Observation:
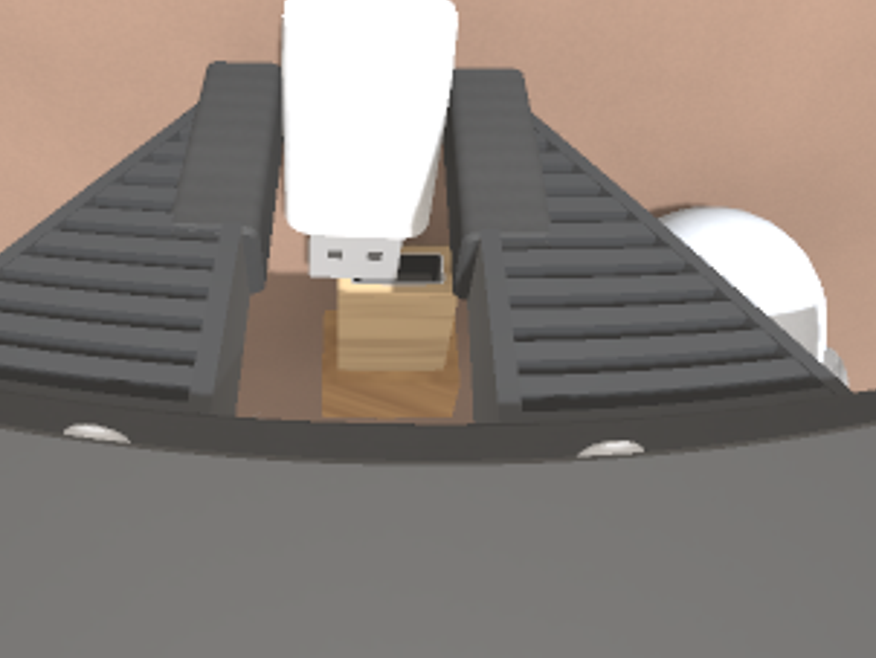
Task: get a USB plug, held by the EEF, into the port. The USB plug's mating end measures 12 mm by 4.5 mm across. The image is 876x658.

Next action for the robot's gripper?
Shift the USB plug 6.1 mm right. Then push it straight in.

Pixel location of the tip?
(353, 266)

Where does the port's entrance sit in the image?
(397, 268)

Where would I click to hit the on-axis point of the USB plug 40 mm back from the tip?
(368, 42)

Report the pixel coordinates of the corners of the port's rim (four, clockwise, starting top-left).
(353, 255), (440, 255), (442, 282), (353, 282)

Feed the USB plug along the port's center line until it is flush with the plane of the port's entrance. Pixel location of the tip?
(353, 268)
